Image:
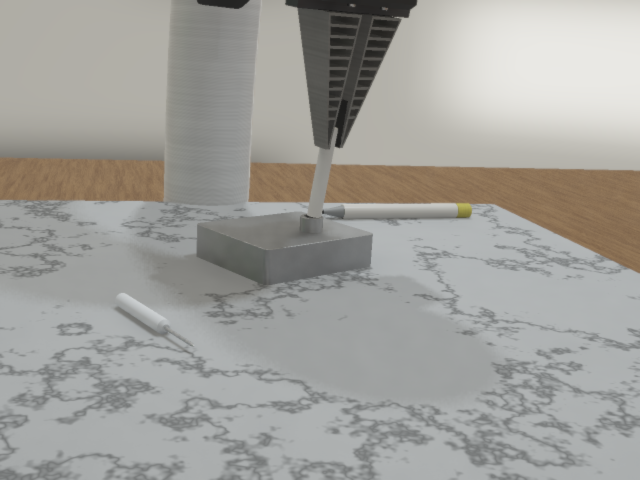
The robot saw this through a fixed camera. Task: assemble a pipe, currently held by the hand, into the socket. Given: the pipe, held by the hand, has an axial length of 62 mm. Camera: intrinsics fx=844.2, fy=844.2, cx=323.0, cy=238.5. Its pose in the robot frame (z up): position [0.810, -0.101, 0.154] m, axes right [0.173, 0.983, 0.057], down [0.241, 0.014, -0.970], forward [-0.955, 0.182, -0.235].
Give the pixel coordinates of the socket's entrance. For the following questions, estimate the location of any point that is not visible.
(311, 216)
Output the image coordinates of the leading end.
(314, 215)
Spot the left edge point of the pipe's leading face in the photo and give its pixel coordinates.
(307, 214)
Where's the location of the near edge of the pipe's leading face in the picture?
(313, 217)
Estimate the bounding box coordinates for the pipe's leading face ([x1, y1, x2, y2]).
[307, 213, 321, 217]
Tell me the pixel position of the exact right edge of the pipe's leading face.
(321, 216)
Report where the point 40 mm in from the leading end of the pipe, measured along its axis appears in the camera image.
(324, 158)
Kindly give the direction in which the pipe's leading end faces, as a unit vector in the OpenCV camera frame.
[-0.18, 0.94, 0.29]
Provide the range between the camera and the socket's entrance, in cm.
57.8 cm
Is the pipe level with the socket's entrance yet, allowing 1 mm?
yes
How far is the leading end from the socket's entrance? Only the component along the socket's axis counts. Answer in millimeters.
0.8 mm
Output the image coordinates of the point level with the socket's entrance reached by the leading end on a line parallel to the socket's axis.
(313, 216)
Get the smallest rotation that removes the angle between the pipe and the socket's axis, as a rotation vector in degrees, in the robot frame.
[7, -5, 0]
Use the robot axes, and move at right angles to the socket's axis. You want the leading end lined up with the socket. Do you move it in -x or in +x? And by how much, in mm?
Hard to tell from this view: somewhere between 5.0 mm -x and 7.0 mm +x. I'd look again from closer, or from another side.
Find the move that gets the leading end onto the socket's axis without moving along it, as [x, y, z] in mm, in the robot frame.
[-1.7, -1.2, 0.0]
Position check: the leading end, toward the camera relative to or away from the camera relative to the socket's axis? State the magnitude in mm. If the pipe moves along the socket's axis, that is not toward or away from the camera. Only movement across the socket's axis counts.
Unclear from this view: somewhere between 7.0 mm toward and 7.0 mm away. I'd look again from closer, or from another side.
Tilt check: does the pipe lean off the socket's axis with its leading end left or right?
left
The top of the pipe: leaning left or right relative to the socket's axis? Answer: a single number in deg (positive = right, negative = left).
7.3
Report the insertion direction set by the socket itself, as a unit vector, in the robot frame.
[0.00, 0.00, -1.00]
